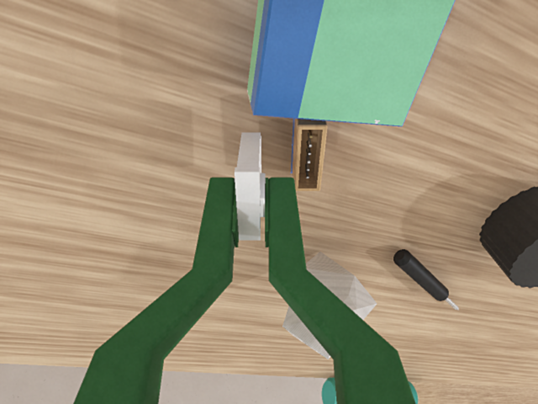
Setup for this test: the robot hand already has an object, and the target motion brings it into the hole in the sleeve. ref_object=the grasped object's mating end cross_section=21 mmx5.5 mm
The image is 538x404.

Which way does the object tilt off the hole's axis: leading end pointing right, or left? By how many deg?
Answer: 0°
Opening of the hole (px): (309, 160)
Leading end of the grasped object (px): (252, 163)
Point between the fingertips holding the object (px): (252, 187)
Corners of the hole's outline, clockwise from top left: (301, 129), (322, 129), (316, 188), (298, 188)
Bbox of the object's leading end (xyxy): [241, 132, 261, 190]
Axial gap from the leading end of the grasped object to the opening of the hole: 1 mm
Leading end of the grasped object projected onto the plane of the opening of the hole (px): (252, 161)
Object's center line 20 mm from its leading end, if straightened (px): (249, 205)
